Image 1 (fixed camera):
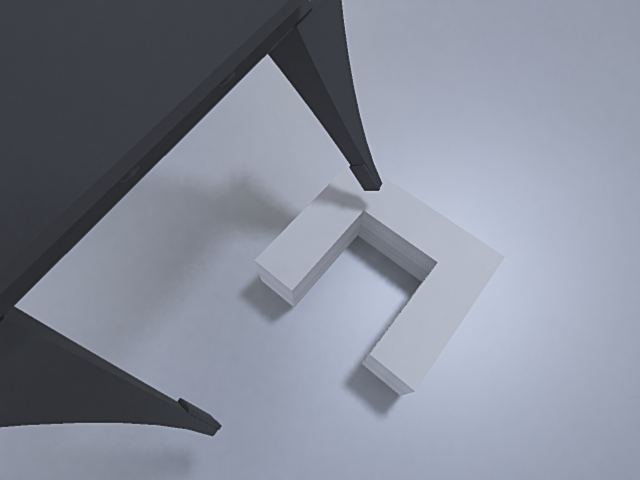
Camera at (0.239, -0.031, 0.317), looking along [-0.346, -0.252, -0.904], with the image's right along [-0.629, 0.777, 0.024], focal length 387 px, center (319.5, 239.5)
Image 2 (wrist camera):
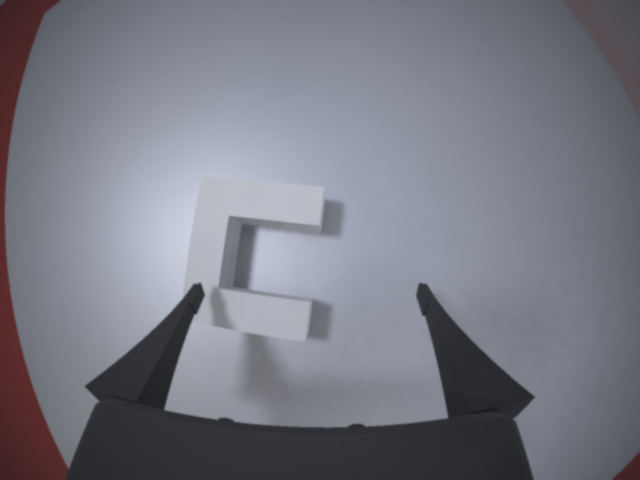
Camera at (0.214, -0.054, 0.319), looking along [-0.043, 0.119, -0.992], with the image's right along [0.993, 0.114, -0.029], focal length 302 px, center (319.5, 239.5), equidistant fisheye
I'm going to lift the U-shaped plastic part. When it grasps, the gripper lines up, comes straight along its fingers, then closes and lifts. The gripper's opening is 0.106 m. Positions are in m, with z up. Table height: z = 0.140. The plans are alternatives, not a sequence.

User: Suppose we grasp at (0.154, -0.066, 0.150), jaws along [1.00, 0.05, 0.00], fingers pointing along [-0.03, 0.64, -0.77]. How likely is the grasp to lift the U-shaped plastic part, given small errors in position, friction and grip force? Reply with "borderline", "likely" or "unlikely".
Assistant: borderline

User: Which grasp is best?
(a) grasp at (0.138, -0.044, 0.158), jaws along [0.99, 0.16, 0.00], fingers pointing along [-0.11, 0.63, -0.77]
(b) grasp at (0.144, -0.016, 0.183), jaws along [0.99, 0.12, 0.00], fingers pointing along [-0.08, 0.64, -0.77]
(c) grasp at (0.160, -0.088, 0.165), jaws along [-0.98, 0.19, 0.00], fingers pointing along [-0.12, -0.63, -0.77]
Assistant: (a)

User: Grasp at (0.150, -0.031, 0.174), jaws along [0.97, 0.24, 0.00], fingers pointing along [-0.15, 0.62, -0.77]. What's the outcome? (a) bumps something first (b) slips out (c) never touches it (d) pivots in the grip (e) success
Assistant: c

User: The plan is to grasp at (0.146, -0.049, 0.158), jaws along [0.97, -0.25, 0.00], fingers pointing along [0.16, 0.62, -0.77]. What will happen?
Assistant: A finger hits the U-shaped plastic part on the way in.

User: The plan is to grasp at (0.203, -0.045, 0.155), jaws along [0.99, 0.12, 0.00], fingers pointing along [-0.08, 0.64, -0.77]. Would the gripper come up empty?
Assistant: Yes.

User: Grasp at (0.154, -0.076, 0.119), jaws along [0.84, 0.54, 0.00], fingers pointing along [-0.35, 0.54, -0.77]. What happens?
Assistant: A finger hits the table on the way in.
